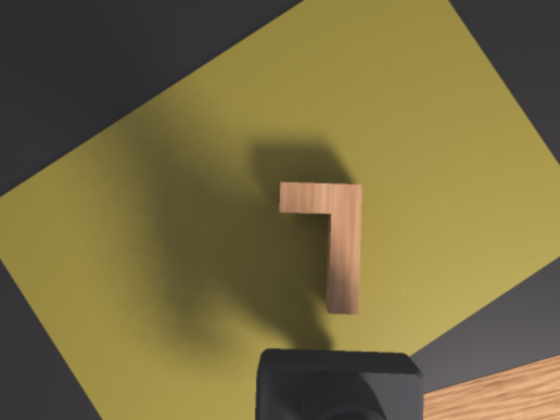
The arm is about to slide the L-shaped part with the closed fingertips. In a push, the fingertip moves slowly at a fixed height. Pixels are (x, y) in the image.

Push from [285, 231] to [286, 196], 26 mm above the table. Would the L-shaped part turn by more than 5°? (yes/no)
yes

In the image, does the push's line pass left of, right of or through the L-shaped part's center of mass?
Left of it

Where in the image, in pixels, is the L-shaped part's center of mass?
[332, 233]
